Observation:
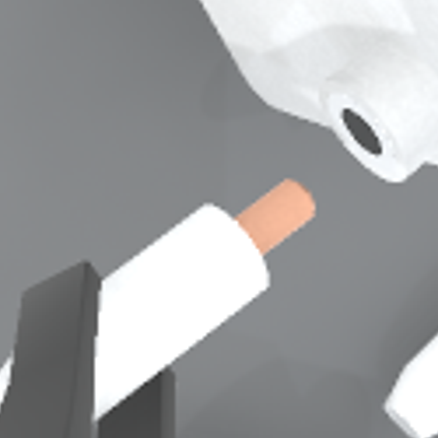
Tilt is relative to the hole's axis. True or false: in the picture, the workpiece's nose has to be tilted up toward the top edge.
True
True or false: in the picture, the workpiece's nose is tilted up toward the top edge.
False
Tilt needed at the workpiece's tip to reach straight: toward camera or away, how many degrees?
Toward, 6.8°
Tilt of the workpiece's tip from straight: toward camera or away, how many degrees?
Away, 6.8°
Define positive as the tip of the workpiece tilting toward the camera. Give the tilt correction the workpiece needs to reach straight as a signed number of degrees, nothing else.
6.8
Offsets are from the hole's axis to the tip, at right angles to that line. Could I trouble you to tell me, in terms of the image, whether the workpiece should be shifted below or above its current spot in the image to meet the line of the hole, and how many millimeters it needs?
Above, 1.2 mm
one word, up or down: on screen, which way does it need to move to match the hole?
up
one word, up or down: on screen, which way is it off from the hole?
down
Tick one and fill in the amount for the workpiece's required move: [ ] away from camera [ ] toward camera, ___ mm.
Toward camera, 22.0 mm
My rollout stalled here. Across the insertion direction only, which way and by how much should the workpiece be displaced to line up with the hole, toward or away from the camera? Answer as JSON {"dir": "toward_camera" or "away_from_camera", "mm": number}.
{"dir": "toward_camera", "mm": 22.0}
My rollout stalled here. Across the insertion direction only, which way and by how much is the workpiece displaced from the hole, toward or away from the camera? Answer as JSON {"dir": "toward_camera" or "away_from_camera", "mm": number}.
{"dir": "away_from_camera", "mm": 22.0}
